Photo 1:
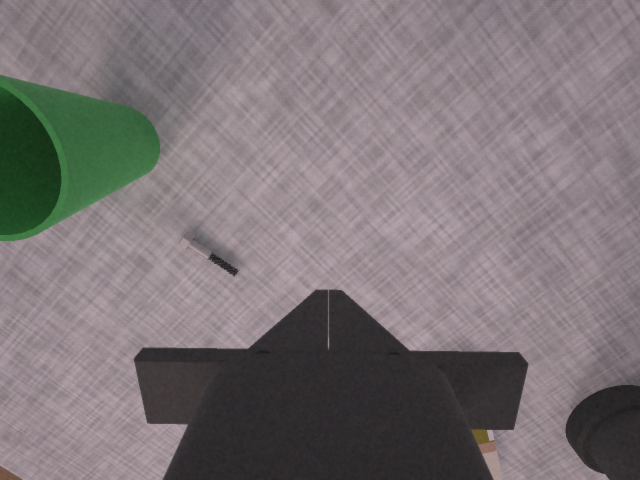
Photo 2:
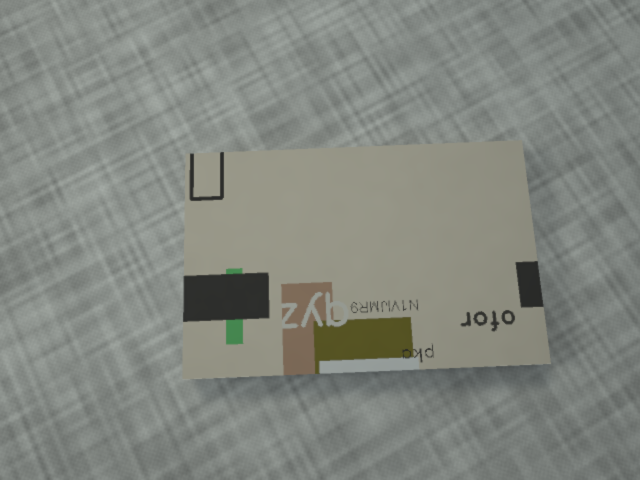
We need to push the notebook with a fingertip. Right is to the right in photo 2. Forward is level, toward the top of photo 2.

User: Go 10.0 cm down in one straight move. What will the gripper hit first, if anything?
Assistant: Nothing
